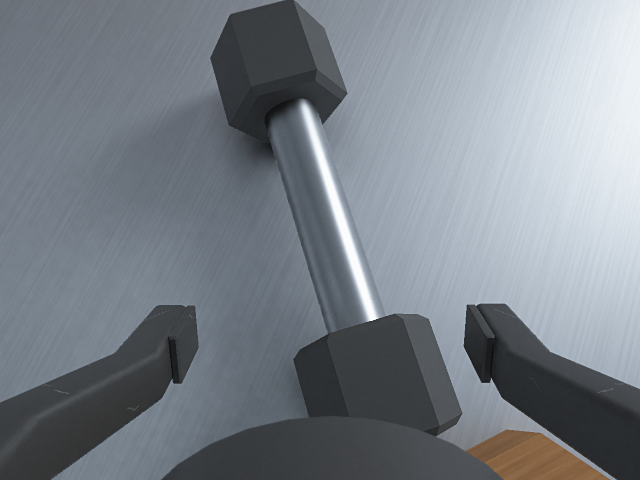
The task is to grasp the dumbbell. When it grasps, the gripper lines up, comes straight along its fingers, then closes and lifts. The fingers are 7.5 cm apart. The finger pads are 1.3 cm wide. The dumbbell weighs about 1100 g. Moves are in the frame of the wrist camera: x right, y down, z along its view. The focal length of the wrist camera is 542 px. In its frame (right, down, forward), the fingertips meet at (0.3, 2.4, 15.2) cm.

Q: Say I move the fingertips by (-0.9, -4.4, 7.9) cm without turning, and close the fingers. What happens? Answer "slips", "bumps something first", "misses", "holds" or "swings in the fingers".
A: swings in the fingers

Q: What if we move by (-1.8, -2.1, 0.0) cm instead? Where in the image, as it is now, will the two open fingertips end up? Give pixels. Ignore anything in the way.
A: (134, 251) and (401, 249)

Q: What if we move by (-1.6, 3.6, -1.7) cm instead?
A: (116, 479) and (416, 479)

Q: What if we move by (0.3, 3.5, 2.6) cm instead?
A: (223, 418) and (451, 418)
